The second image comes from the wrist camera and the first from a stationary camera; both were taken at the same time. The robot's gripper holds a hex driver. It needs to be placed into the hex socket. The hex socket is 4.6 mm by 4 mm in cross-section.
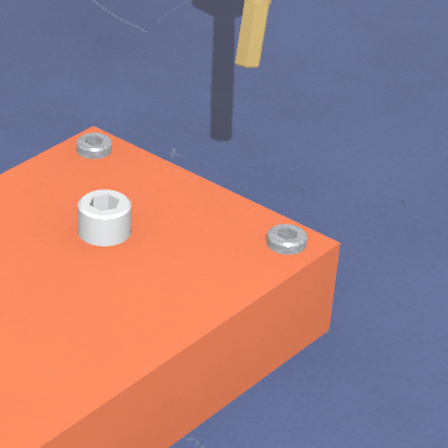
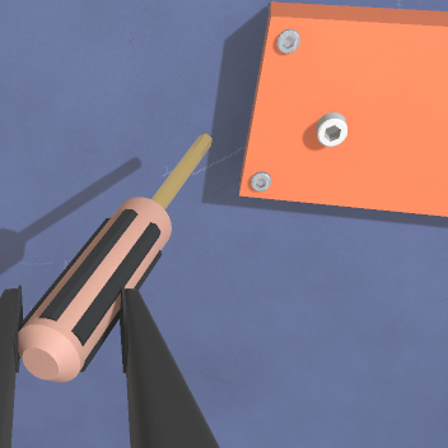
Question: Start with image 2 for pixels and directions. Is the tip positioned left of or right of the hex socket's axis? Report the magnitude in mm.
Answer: 33.2 mm left
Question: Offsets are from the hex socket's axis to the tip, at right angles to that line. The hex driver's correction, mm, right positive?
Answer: 33.2 mm
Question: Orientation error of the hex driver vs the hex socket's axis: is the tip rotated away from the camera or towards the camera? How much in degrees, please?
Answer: 2° towards
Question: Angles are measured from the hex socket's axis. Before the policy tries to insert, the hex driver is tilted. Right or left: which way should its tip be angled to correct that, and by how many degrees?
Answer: Left, 14 degrees
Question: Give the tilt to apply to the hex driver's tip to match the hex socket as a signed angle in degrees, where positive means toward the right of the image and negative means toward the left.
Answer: -14°
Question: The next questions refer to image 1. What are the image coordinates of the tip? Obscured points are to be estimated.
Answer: (247, 65)
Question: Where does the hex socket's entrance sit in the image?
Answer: (104, 202)
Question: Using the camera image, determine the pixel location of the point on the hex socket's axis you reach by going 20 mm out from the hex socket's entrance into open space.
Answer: (105, 79)
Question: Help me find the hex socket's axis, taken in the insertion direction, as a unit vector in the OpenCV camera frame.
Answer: [0.02, 0.80, 0.60]
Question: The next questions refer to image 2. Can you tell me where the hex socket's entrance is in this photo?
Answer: (332, 133)
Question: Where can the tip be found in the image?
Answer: (205, 140)
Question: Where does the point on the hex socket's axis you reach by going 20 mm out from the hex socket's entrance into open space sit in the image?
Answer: (337, 163)
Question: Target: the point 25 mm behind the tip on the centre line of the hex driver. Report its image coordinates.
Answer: (174, 182)
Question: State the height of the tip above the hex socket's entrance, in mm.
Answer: 9.2
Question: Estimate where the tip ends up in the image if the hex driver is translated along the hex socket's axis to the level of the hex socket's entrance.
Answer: (207, 127)
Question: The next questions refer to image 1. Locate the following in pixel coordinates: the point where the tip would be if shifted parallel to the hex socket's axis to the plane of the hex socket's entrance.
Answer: (243, 116)
